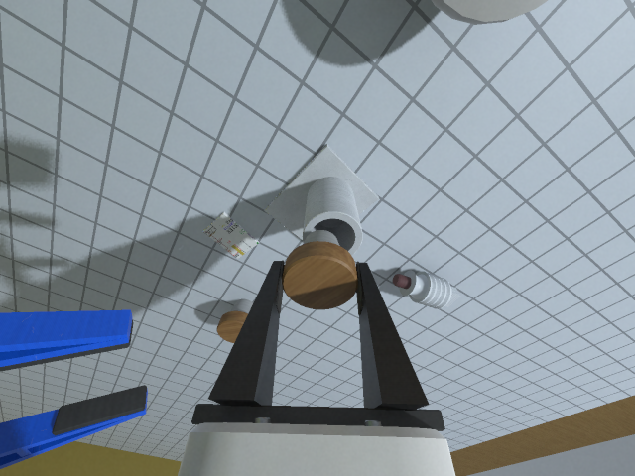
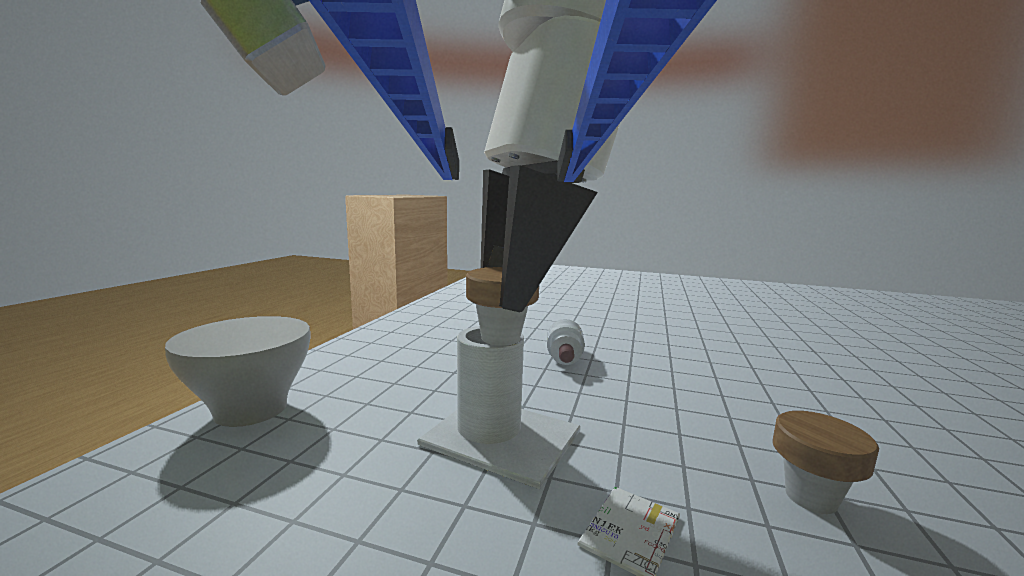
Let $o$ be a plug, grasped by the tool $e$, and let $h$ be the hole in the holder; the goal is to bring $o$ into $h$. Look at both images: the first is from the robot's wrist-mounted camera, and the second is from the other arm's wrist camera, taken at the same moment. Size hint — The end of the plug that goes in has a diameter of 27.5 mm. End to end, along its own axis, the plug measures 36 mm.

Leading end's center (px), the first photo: (321, 243)
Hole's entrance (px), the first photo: (332, 238)
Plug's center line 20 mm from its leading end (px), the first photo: (320, 265)
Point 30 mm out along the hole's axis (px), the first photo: (334, 272)
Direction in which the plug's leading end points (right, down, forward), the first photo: [0.04, -0.58, 0.82]
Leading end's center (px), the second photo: (500, 338)
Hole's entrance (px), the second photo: (490, 335)
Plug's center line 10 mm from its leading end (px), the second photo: (501, 321)
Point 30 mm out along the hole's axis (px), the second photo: (491, 282)
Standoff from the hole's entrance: 0.3 mm
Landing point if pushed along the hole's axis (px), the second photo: (500, 339)
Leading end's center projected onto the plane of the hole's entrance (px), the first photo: (321, 243)

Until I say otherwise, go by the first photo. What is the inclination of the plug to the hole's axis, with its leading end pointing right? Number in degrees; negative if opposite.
+1

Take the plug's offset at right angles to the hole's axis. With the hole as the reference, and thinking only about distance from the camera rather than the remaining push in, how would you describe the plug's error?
Further from the camera than the target

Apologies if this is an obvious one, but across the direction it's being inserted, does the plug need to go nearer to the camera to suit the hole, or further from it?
nearer

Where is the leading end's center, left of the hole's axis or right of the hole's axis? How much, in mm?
6.9 mm left

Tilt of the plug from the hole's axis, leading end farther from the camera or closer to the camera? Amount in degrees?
0°

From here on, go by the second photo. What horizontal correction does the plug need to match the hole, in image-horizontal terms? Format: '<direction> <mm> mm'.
left 5.5 mm

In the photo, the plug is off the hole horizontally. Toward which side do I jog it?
The left side
